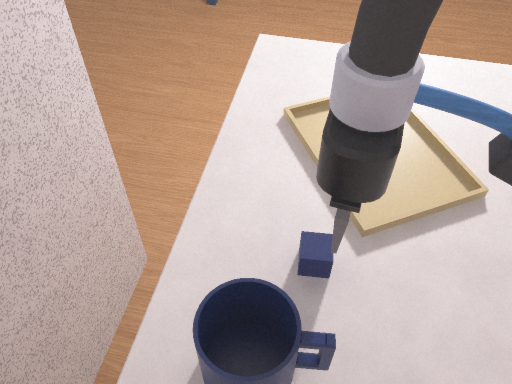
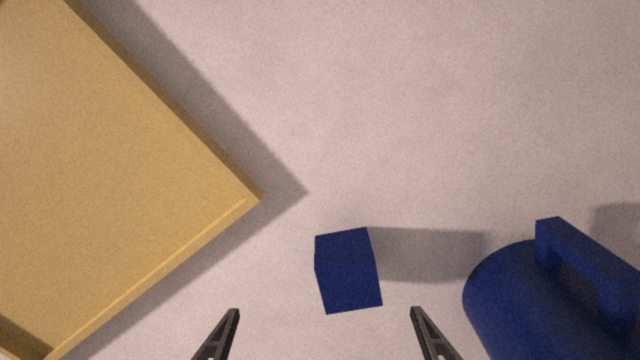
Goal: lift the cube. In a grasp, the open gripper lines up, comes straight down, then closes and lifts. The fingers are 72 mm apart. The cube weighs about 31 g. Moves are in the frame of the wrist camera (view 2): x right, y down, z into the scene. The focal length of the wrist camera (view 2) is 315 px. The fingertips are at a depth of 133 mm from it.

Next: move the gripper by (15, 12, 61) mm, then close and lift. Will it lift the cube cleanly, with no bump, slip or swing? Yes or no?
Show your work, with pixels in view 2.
Open fingertips: (288, 289) and (405, 288)
Their height above the table: 14 mm
Way in: clear.
The fingers overlap it by 18 mm from their tips.
They only catch its edge, so the first finger pushes it aside.
Answer: No
